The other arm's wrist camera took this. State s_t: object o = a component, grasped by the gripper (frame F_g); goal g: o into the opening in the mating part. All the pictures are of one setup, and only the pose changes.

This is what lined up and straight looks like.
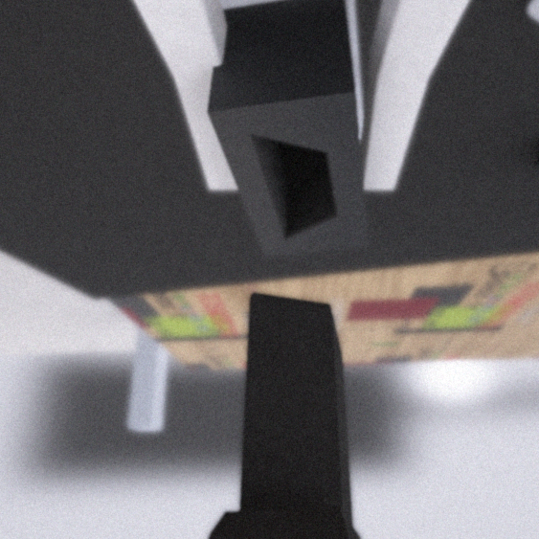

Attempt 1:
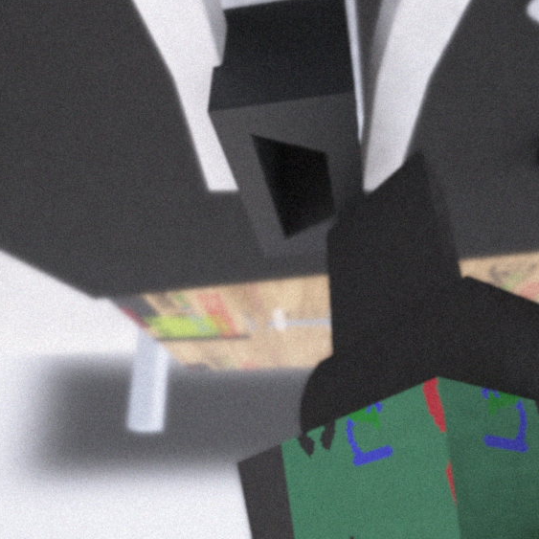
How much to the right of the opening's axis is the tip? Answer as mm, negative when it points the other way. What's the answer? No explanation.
14.2
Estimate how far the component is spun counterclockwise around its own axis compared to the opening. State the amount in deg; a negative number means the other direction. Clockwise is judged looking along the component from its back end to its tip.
-41
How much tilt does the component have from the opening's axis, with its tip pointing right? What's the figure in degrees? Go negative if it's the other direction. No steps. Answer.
0
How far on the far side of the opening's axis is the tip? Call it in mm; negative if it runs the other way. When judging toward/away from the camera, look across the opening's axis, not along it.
4.0
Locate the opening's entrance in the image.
(301, 190)

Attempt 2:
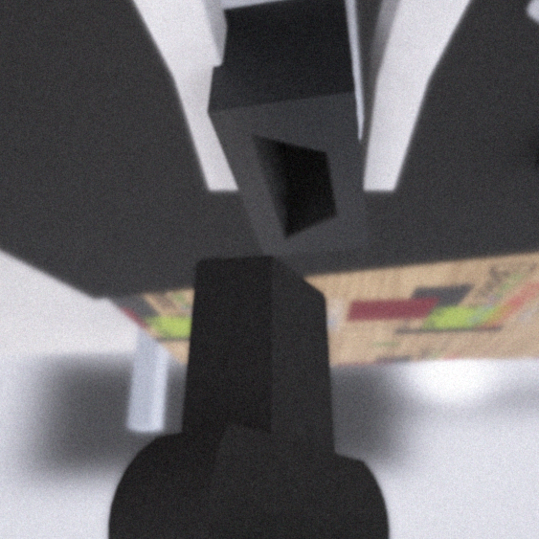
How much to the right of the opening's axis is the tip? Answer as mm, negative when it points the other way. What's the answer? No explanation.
-4.1
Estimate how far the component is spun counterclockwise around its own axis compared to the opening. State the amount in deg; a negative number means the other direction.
23
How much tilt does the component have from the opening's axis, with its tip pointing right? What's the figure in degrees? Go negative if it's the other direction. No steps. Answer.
-1
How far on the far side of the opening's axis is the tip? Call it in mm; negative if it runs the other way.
2.6
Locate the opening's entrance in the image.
(301, 190)

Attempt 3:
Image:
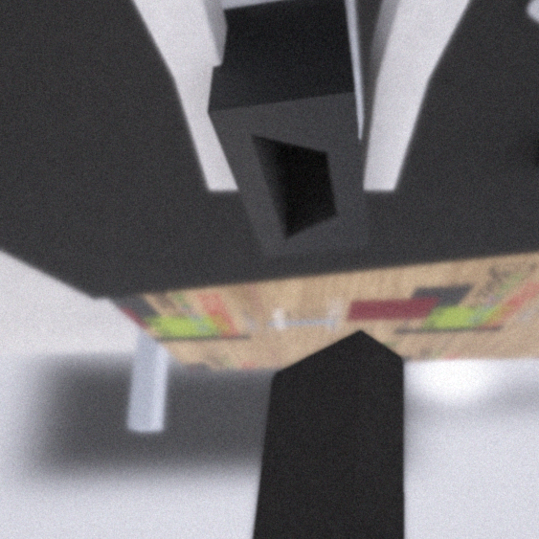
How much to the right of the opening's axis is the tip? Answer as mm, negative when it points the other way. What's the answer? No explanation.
4.7
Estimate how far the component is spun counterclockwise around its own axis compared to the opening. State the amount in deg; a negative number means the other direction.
-35
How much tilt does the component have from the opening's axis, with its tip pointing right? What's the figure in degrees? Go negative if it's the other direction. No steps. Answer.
7
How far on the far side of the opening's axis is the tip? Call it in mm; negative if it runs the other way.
-0.3
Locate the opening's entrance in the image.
(301, 190)

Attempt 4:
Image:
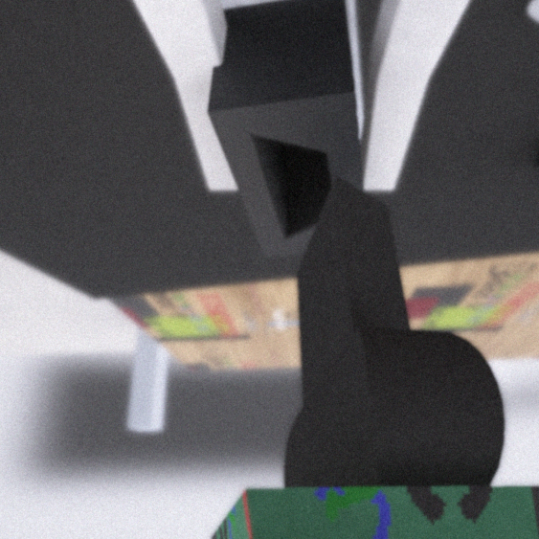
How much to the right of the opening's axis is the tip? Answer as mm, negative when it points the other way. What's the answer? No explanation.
6.1
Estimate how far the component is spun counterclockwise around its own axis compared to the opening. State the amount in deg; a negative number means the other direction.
-22
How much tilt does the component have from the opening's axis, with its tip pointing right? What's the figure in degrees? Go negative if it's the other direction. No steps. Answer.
-2
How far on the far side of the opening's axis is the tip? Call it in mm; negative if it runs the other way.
-0.6
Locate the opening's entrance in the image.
(301, 190)

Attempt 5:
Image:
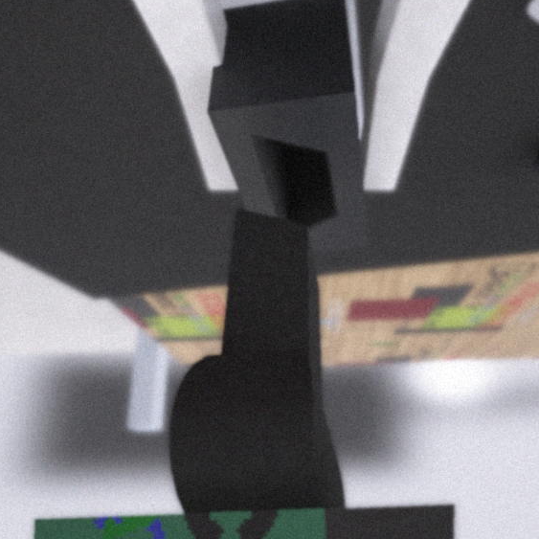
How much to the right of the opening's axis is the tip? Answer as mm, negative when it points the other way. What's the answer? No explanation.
-2.7
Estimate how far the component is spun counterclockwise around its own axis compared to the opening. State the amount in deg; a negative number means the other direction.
-1
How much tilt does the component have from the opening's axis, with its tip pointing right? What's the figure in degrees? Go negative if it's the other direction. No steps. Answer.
1
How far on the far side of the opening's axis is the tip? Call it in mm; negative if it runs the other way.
1.8
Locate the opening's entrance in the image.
(301, 190)

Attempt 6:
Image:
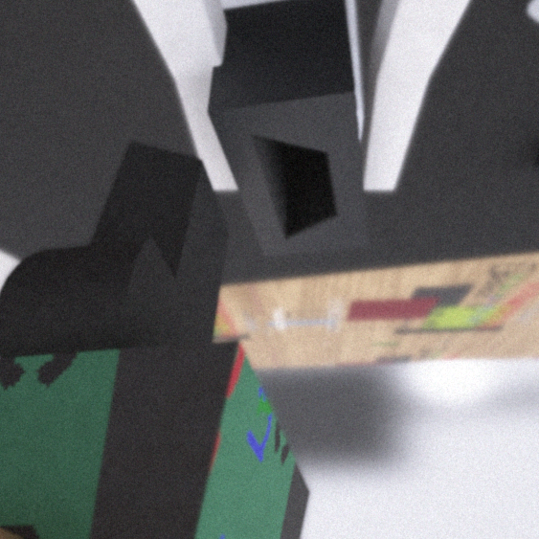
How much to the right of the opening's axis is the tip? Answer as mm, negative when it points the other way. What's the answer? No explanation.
-17.6
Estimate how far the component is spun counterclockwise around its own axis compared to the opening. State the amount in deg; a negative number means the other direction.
0
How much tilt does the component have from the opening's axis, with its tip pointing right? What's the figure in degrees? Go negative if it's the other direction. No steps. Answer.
2
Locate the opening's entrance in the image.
(301, 190)

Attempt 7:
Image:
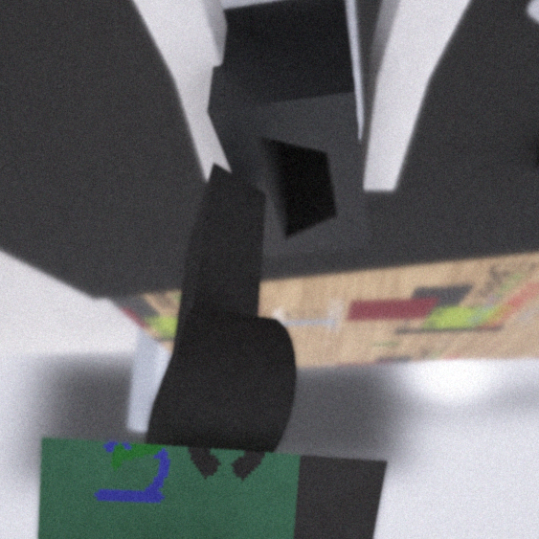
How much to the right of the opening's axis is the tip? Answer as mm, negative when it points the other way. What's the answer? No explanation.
-11.8
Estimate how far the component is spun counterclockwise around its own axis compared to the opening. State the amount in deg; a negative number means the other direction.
-28
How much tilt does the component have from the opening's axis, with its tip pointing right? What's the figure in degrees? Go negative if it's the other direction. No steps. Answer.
1
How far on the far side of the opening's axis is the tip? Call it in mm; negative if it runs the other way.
2.7
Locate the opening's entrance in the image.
(301, 190)
